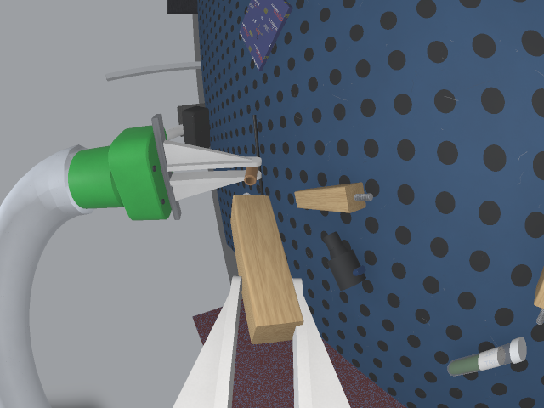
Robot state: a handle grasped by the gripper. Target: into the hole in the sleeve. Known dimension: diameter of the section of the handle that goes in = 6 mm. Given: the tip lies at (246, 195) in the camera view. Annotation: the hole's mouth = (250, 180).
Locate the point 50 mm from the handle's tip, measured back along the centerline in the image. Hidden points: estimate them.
(256, 245)
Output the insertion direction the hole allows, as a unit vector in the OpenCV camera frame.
[0.01, -0.62, 0.79]
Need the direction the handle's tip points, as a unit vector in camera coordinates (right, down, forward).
[-0.19, -0.57, 0.80]
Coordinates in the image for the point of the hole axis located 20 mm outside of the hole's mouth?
(247, 195)
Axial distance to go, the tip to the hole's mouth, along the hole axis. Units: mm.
27.7 mm
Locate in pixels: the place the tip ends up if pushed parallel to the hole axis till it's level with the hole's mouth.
(250, 175)
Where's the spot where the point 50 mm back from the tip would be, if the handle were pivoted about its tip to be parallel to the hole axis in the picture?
(238, 249)
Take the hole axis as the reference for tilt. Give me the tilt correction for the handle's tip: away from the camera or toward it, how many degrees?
Toward the camera, 5°
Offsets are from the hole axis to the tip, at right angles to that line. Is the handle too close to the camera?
Yes.
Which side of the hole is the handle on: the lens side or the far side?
the lens side
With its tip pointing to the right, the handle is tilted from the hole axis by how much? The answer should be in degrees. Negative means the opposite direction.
-11
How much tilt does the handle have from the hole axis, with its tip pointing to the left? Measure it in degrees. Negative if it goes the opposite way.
11
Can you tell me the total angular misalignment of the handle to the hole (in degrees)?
12°
